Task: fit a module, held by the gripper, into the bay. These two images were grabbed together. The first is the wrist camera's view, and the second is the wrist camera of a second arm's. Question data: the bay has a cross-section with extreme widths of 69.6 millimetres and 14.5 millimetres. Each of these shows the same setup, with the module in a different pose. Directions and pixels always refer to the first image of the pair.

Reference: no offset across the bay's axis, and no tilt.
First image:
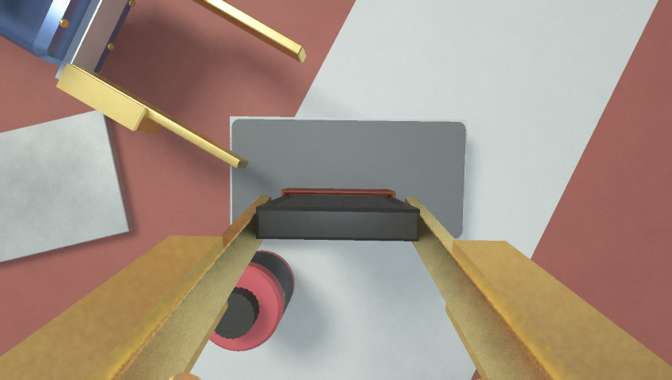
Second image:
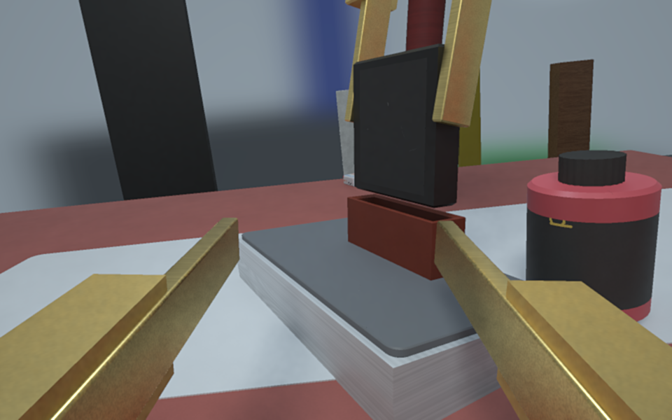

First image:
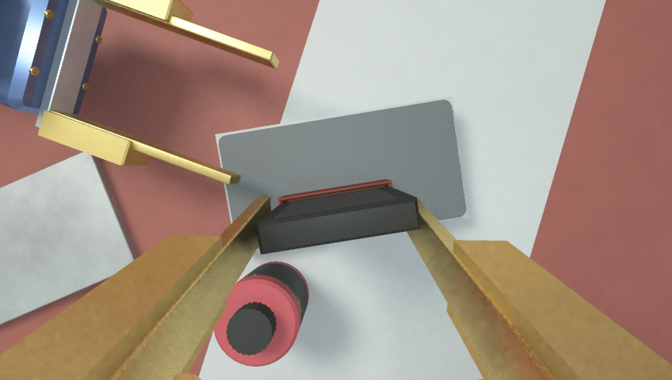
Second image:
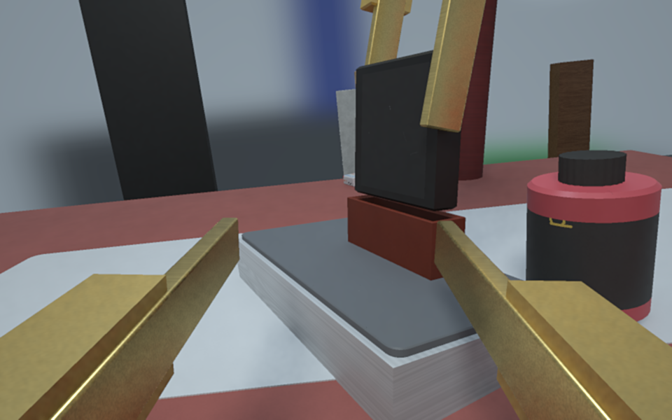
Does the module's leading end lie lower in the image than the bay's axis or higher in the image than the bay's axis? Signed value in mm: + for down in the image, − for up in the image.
+0.2

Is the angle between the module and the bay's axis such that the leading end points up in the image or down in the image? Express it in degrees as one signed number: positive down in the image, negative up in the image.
-2

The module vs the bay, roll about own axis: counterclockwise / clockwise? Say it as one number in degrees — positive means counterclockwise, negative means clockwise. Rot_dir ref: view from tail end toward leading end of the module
0

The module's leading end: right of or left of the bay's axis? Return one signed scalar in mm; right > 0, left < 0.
-0.1

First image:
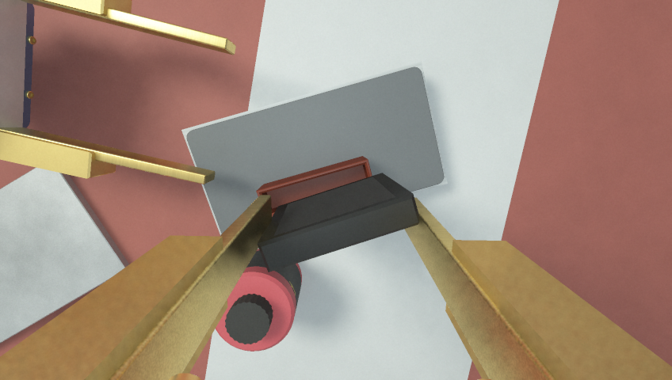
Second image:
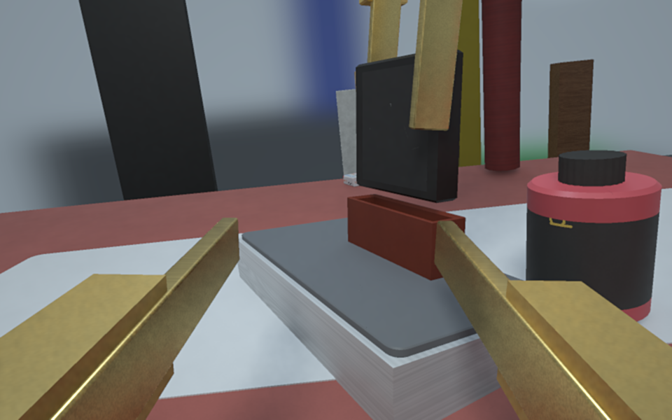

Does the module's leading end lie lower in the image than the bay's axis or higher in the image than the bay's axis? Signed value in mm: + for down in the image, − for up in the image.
+5.3

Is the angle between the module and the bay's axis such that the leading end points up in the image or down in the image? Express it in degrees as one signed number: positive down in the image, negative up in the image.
0

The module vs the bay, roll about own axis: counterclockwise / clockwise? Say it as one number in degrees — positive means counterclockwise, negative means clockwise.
+2

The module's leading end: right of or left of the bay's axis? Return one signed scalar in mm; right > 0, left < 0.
+10.9

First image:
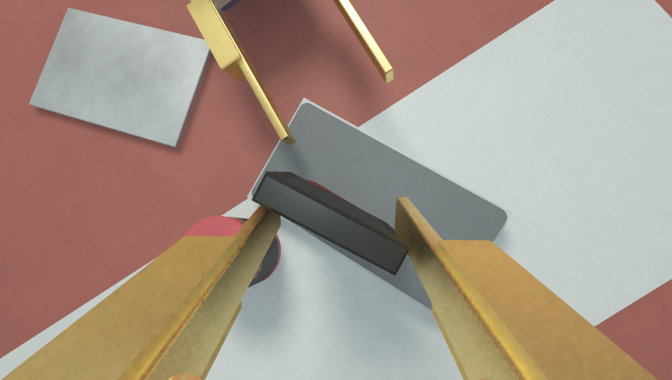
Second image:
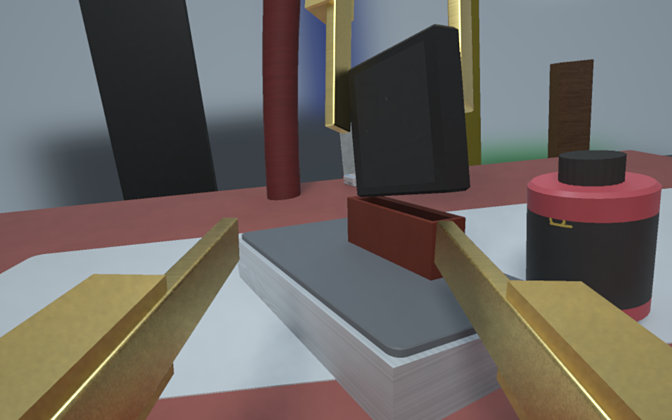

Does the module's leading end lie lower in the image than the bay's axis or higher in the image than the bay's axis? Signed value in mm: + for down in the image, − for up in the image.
-9.4

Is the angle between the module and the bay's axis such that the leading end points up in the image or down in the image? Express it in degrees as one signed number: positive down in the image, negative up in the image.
-6

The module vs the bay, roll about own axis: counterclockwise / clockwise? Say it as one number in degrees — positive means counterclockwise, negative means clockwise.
+2

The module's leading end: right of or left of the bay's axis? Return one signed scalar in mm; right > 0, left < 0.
-7.9

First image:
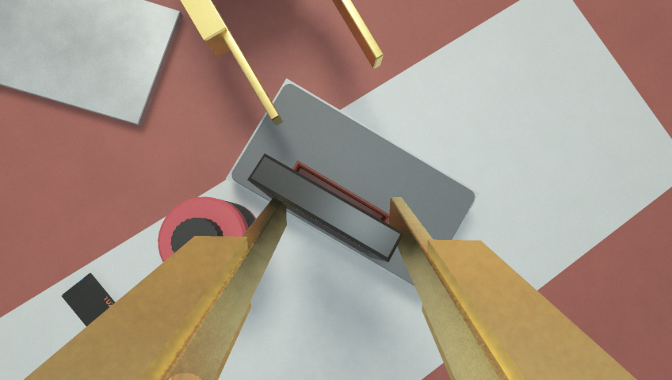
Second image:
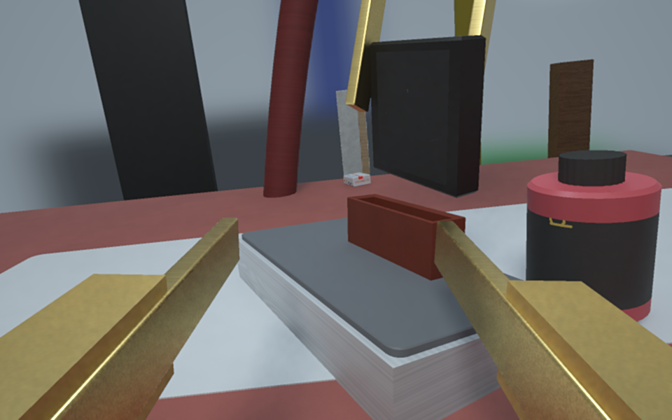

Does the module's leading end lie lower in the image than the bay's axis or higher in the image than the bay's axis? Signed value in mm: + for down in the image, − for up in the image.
+12.3

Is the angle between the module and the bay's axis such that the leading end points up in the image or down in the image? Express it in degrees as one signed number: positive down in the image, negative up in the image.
+9

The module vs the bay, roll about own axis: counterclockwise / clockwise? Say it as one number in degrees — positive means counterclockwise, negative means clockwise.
0

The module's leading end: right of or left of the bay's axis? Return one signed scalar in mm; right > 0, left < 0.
-6.6

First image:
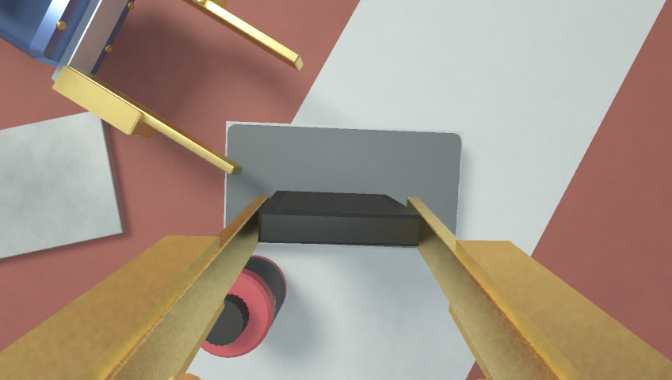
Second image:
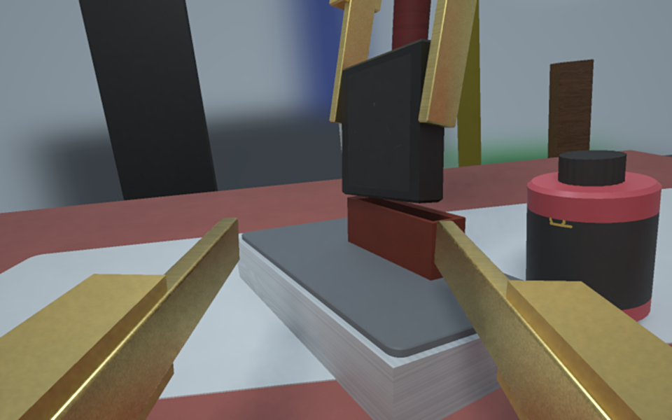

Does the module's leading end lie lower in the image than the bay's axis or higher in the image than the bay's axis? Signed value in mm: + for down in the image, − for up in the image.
-8.2

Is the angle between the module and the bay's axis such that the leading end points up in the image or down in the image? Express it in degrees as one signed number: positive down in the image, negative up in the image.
-4

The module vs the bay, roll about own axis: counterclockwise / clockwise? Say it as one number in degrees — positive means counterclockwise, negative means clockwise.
0

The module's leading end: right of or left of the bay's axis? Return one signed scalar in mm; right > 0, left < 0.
+0.5
